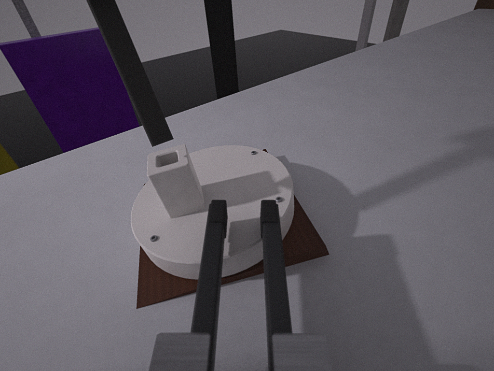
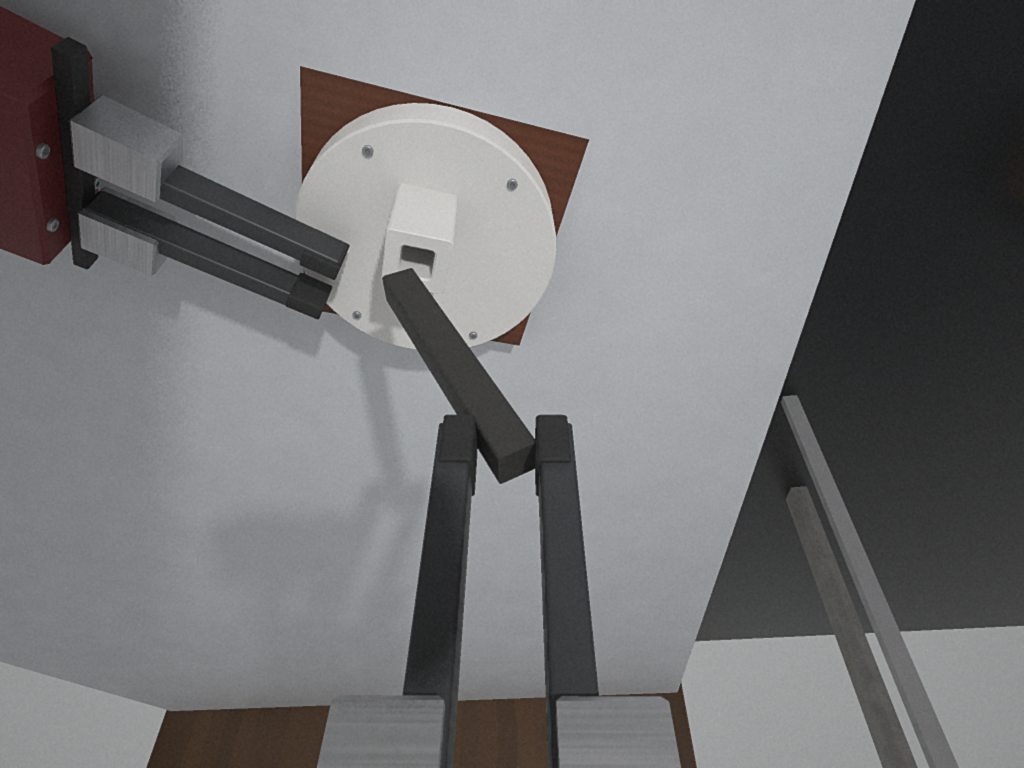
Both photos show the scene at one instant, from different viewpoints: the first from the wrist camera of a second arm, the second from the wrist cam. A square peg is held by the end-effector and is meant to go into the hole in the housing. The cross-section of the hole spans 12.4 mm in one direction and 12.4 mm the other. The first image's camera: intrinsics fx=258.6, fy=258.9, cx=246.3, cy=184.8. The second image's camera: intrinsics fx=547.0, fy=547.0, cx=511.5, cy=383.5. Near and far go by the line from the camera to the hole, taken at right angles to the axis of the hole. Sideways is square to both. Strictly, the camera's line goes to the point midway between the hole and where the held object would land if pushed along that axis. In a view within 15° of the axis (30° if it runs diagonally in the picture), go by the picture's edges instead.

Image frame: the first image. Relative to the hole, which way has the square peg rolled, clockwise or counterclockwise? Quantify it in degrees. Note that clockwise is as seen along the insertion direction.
Counterclockwise, 14°
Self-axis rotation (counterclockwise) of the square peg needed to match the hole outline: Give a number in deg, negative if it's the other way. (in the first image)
-14
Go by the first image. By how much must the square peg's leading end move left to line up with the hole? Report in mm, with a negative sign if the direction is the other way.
1
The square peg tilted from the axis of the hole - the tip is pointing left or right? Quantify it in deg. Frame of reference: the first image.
0°
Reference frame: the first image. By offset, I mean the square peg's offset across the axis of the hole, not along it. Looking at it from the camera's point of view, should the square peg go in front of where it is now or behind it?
behind
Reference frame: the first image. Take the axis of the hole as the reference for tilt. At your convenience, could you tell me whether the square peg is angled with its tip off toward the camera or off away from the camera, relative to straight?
Toward
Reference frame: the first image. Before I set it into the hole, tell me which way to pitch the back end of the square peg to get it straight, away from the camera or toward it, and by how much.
Toward the camera by 27°
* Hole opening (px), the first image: x=167, y=158
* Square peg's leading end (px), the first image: x=162, y=143
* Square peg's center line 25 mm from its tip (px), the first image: x=142, y=97
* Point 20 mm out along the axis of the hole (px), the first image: x=153, y=128
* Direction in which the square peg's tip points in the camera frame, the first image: [0.33, 0.91, 0.26]
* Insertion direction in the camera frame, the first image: [0.15, 0.74, 0.66]
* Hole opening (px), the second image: x=416, y=263
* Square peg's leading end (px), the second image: x=399, y=285
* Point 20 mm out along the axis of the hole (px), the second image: x=410, y=295
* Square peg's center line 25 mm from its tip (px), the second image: x=427, y=326
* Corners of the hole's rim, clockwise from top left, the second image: x=401, y=245, x=435, y=252, x=430, y=280, x=397, y=274
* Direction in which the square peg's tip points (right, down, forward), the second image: [-0.48, -0.64, 0.61]
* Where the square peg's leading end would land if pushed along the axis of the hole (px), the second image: x=404, y=265
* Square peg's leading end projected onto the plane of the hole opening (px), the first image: x=170, y=161
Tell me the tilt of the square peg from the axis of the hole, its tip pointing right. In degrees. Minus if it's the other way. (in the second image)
-26
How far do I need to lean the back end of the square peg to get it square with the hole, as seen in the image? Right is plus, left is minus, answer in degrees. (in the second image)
-26°
